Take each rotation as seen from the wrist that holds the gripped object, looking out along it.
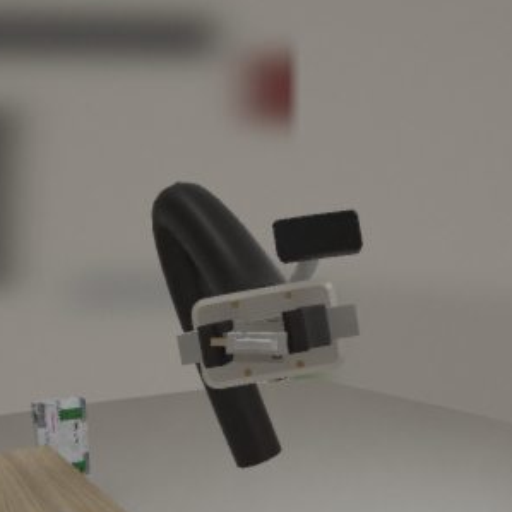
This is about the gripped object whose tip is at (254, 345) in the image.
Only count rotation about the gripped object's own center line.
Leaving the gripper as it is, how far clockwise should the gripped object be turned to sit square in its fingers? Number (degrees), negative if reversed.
+11

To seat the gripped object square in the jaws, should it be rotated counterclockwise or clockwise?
Clockwise
